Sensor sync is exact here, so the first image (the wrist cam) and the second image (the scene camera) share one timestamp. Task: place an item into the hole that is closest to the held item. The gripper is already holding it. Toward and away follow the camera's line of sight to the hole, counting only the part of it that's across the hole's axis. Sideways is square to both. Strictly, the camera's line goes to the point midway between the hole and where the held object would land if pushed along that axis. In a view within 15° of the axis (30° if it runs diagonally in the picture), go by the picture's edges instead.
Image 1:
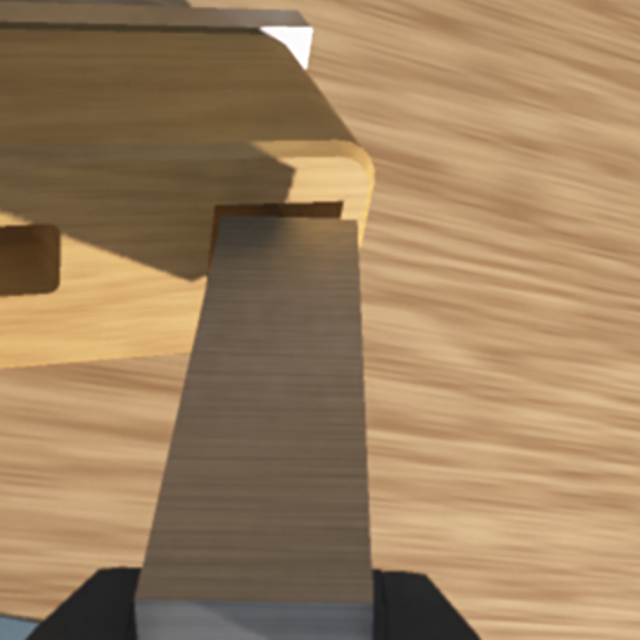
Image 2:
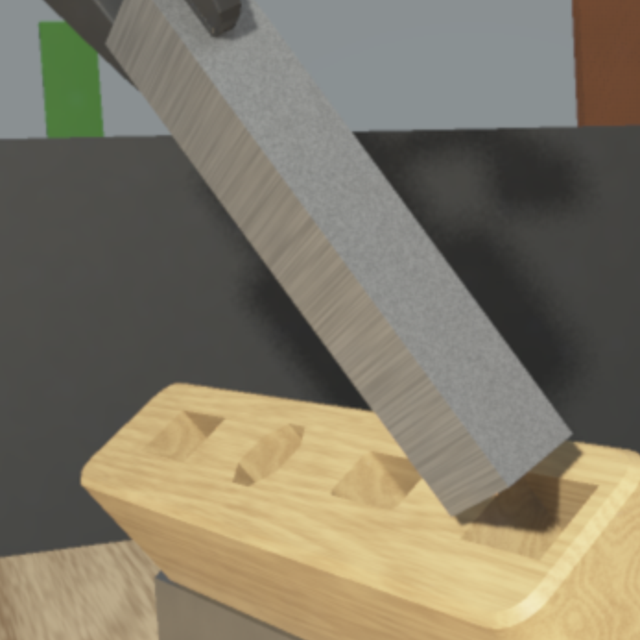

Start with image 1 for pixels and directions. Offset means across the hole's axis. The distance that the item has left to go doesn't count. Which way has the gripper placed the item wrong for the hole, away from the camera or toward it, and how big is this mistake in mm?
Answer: Toward the camera, 1 mm.

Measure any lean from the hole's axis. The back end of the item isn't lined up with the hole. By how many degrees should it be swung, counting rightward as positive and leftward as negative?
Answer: +13°

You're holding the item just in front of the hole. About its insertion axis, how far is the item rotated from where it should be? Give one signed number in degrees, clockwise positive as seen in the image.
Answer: -6°

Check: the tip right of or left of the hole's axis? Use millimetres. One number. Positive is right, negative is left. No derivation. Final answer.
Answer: 1

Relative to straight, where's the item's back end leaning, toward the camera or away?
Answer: It's leaning toward the camera.

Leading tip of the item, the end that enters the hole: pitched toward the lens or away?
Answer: Away
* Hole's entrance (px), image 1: x=274, y=247
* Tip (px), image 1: x=290, y=265
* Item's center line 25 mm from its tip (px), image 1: x=284, y=326
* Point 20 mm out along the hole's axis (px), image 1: x=313, y=314
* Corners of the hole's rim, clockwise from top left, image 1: x=214, y=205, x=344, y=200, x=328, y=286, x=204, y=294
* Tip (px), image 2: x=510, y=476
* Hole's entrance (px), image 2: x=527, y=512
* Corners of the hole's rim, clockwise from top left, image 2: x=517, y=470, x=599, y=485, x=539, y=560, x=459, y=539
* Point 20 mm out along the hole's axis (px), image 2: x=469, y=433
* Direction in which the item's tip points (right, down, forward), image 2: [0.59, 0.81, -0.01]
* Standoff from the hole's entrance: 8 mm
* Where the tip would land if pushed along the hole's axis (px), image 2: x=532, y=506
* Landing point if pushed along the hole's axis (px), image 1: x=275, y=240

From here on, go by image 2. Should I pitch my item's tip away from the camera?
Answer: Yes.

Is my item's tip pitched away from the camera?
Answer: No.
